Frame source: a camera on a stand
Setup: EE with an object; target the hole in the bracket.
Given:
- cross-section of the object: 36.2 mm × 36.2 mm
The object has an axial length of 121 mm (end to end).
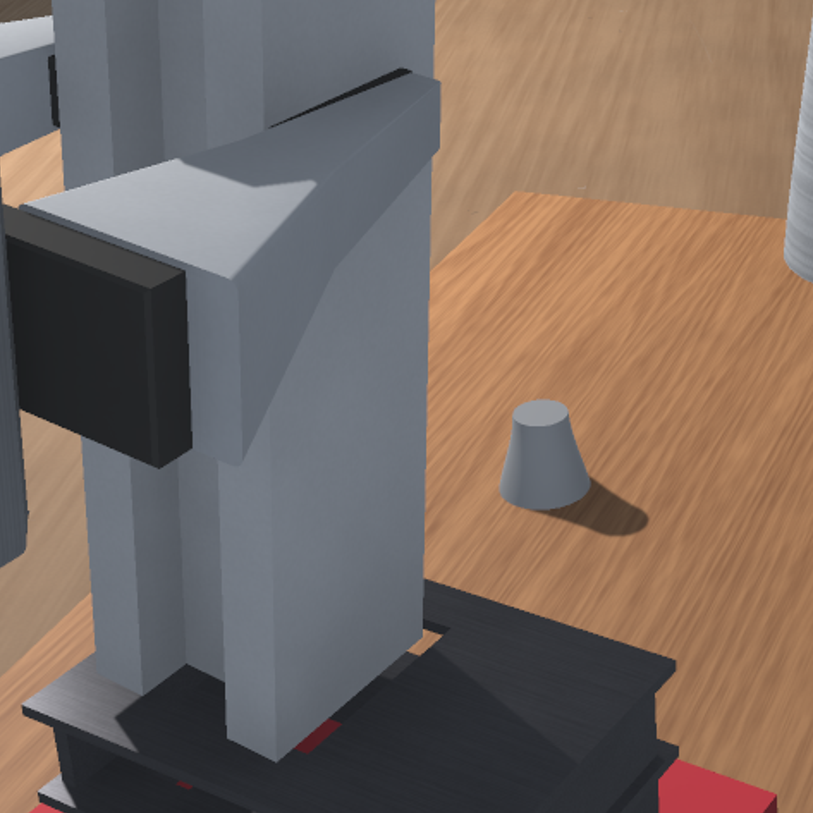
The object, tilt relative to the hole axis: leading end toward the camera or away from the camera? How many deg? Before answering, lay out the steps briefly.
Leading end at (263, 654)
50 mm back along its center line: (257, 385)
If it were straight, that would be at (228, 378)
The difference has a component of 9.8 px toward the camera
At about 2.99 px/mm, that's 9.8 / 2.99 = 3.3 mm
Its upper end leans asin(3.3 / 50) = 4° that way, so its leading end points away from the camera
So: away, 4 deg

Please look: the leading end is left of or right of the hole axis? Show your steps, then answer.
Leading end at (263, 654), hole at (293, 655)
Gap along the axis ≈ 2.2 mm
Pushed straight in, it lands at (264, 666)
Its miss has a component of 30.1 px left
Scale that way ≈ 6.36 px/mm
Offset = 30.1 / 6.36 = 4.7 mm
So: left
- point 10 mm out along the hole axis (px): (287, 603)
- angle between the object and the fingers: 90 deg
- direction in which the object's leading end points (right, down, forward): [-0.07, 0.91, 0.42]
